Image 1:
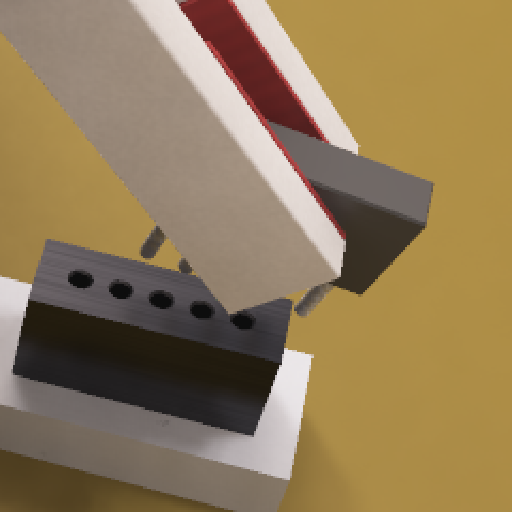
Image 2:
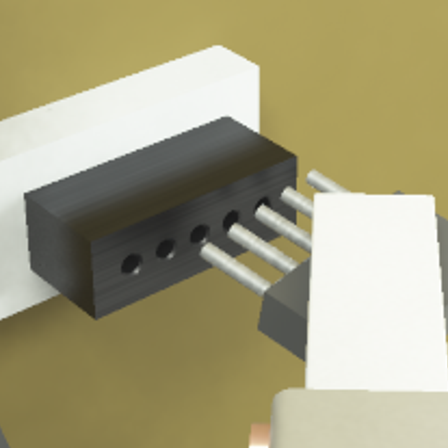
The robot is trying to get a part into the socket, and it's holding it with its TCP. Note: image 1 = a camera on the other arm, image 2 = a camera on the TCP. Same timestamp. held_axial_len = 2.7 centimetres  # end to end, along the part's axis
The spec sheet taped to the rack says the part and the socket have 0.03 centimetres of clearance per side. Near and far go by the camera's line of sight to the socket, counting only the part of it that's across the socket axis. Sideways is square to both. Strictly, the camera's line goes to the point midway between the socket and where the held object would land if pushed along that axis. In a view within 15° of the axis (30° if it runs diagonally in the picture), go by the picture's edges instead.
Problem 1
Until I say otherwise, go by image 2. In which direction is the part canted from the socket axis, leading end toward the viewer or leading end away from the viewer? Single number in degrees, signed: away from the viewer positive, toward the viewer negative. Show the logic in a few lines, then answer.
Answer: Leading end at [260, 211]
10 mm back along its center line: [324, 253]
If it were straight, that would be at [314, 246]
The difference has a component of 14.5 px away from the viewer
At about 5.19 px/mm, that's 14.5 / 5.19 = 2.8 mm
Its tail end leans asin(2.8 / 10) = 16° that way, so its leading end points toward the viewer
Answer: -16
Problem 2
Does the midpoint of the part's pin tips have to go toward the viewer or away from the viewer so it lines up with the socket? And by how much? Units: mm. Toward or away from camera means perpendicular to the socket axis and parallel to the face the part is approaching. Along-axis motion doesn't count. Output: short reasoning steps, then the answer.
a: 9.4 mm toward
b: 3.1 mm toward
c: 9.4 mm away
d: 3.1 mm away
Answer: Image 2: leading end at [260, 211], socket at [199, 235]
Image 1: leading end at [224, 281], socket at [161, 299]
Let g be the gap along the axis, d the offset away from image 2's camera, and s the offset downward in image 2
s ≈ -6.4 mm
In image 2 it looks 4.5 mm out along the axis: 0.74 g + 0.67 d + 0.02 s = 4.5
In image 1 it looks 4.2 mm out along the axis: 0.71 g - 0.48 d - 0.51 s = 4.2
Solving: g = 3.4 mm, d = 3.1 mm
Answer: b
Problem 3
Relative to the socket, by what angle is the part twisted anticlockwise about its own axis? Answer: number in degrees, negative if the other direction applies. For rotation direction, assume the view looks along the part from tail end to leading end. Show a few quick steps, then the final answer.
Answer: Across its leading end, its midline runs from [200, 253] to [315, 173]
Matched to the socket, that would run from [200, 252] to [314, 174]
So it's rolled about 1° anticlockwise
Answer: 1
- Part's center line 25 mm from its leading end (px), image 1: [311, 171]
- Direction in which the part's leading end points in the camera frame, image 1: [-0.19, 0.38, 0.90]
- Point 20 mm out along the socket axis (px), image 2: [308, 308]
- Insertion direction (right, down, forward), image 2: [-0.66, -0.40, 0.63]
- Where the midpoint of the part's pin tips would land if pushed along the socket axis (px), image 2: [242, 200]
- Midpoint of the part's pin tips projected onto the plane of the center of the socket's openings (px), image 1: [218, 300]
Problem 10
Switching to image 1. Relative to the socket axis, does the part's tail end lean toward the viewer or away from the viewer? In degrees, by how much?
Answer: Toward, 11°
